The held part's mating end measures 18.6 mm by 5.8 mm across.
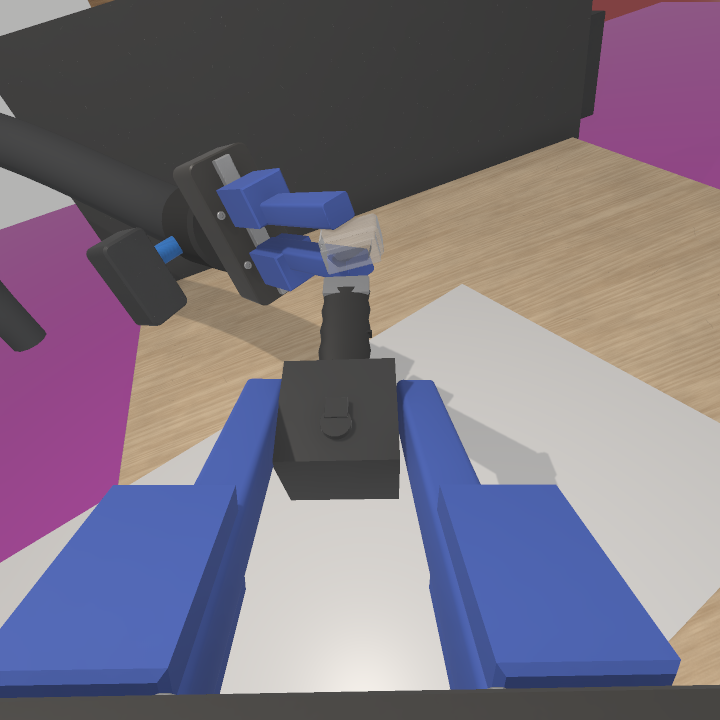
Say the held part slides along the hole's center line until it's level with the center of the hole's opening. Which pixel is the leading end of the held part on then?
[347, 262]

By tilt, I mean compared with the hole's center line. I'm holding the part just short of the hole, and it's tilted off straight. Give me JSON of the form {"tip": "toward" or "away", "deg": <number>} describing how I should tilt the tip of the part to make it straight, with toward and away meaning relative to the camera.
{"tip": "away", "deg": 13}

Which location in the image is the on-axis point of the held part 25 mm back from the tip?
[345, 327]

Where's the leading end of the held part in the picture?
[346, 281]

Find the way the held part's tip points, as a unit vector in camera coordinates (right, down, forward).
[0.01, -0.80, 0.60]

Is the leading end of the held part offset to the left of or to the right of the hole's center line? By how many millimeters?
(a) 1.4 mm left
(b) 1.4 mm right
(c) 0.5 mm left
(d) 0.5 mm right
a

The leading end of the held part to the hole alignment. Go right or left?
right

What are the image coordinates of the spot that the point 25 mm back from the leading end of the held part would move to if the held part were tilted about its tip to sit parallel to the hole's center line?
[345, 315]

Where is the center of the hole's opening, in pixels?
[351, 256]

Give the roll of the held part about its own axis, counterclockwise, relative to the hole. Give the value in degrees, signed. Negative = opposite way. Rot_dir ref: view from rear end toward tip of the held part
-12

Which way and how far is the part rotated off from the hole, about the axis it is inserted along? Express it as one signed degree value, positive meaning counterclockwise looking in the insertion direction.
-12°

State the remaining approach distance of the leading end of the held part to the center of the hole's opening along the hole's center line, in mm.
16.4 mm

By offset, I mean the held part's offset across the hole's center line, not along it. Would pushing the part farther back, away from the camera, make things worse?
Yes

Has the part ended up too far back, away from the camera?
Yes
